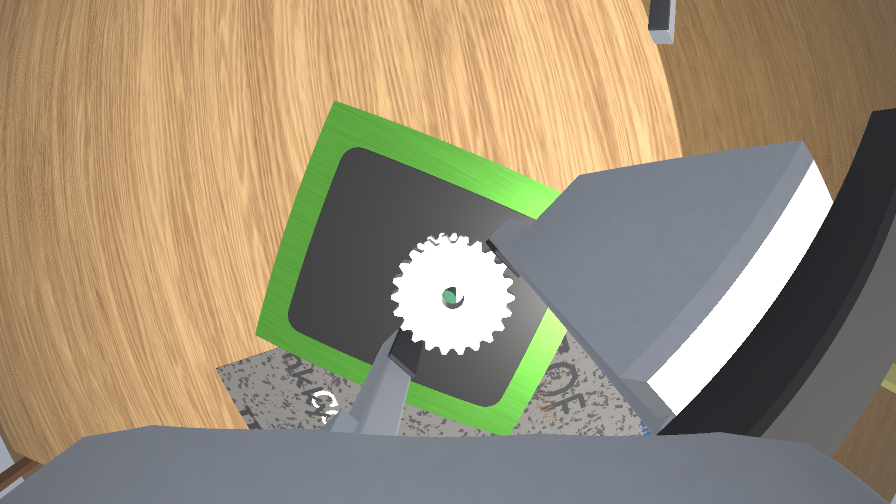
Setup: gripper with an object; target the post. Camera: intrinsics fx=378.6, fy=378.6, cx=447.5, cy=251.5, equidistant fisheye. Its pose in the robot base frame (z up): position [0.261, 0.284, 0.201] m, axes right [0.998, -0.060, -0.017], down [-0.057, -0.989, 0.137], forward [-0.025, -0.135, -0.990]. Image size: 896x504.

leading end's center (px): [452, 293]
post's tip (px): [445, 300]
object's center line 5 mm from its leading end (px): [452, 296]
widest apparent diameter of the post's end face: 21 px
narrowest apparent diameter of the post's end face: 20 px
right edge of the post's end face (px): [456, 300]
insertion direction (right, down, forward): [0.02, -0.14, 0.99]
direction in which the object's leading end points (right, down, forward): [0.02, -0.14, 0.99]
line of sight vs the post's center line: 15.3°
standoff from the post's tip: 1.6 mm
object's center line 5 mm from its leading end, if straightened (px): [452, 296]
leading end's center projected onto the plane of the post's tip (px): [452, 292]
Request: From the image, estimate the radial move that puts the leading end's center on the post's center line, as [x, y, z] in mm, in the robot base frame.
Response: [-2.8, -3.2, 0.0]
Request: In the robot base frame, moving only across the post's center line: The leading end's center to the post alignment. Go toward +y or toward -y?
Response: -y
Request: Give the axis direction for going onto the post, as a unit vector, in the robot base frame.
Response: [0.00, 0.00, -1.00]
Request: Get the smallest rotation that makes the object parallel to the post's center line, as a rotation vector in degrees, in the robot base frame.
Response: [0, 0, 0]
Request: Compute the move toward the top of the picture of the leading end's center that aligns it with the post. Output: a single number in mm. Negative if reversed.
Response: -3.4
